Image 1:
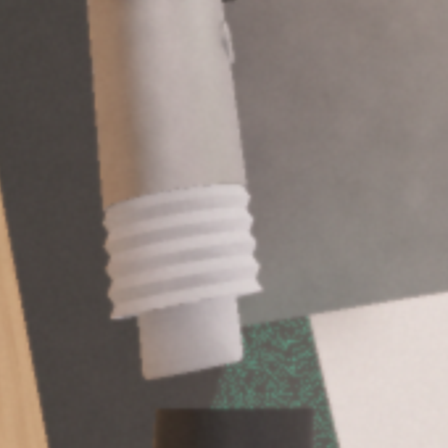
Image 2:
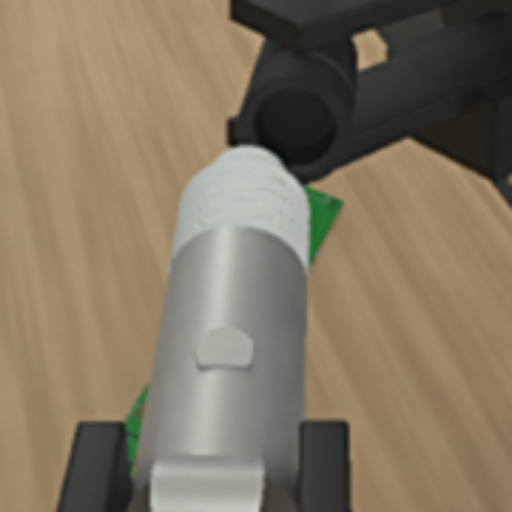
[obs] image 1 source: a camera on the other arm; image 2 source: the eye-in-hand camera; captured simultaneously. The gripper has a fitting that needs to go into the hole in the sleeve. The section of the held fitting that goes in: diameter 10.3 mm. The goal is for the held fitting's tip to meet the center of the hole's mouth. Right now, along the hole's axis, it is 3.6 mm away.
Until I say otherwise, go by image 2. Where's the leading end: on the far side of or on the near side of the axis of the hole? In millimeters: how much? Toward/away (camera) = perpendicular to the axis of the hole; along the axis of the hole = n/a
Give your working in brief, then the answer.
Image 2: leading end at (247, 178), hole at (293, 131)
Image 1: leading end at (194, 369), hole at (235, 408)
Let g be the gap along the axis, d the offset away from image 2's camera, and s the offset to the right in image 2
s ≈ -4.4 mm
In image 2 it looks 6.8 mm out along the axis: 0.46 g + 0.89 d + 0.03 s = 6.8
In image 1 it looks 3.6 mm out along the axis: 1.0 g = 3.6
Solving: g = 3.6 mm, d = 5.9 mm
Answer: 5.9 mm to the far side
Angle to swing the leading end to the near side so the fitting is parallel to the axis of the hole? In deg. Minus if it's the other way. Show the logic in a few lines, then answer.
Leading end at (247, 178)
30 mm back along its center line: (228, 380)
If it were straight, that would be at (204, 334)
The difference has a component of 42.4 px to the far side
At about 8.9 px/mm, that's 42.4 / 8.9 = 4.8 mm
Its tail end leans asin(4.8 / 30) = 9° that way, so its leading end points to the near side
Answer: -9
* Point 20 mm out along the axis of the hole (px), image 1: (245, 194)
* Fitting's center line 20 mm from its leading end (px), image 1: (173, 171)
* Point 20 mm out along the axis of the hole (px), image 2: (275, 216)
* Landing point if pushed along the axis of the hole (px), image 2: (251, 164)
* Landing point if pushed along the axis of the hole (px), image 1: (191, 408)
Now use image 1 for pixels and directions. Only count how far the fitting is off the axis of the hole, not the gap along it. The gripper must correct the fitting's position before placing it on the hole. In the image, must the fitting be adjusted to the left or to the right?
To the right
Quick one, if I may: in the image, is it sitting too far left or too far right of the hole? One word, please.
left
